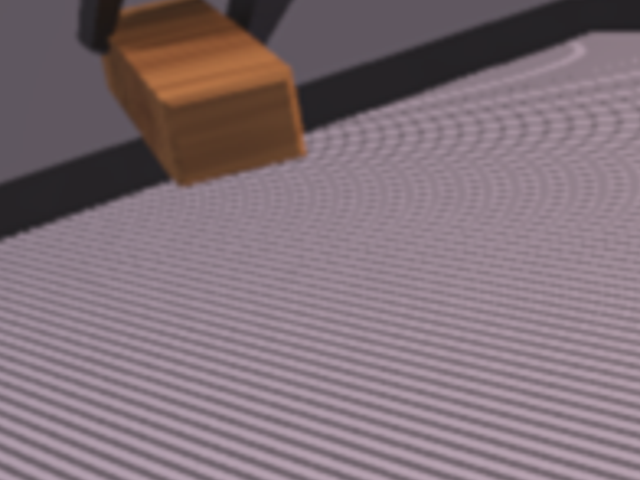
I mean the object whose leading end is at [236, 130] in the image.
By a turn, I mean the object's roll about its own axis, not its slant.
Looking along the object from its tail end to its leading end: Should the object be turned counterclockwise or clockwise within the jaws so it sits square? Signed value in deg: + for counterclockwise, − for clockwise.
27
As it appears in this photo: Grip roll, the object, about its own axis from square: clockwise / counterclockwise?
counterclockwise
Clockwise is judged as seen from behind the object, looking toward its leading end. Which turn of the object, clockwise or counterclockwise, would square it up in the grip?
counterclockwise
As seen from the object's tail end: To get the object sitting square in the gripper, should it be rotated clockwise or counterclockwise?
counterclockwise
